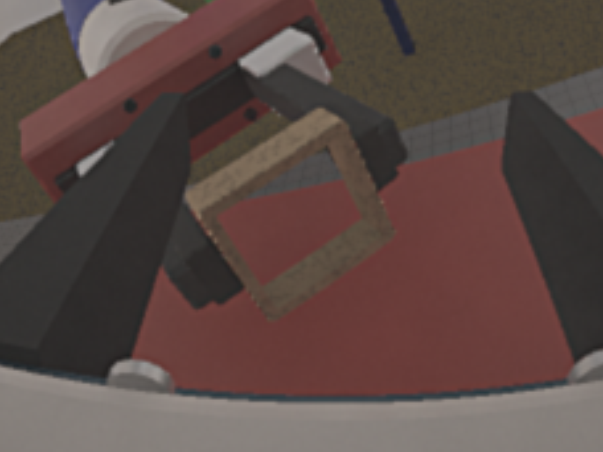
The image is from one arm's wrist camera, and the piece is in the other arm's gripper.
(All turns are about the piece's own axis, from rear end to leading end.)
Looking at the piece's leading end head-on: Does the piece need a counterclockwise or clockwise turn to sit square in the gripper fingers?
Counterclockwise
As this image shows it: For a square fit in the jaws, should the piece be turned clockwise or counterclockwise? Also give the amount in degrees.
2° counterclockwise
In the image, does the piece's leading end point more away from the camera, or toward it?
Toward
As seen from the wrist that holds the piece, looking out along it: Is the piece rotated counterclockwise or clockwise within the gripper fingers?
Counterclockwise
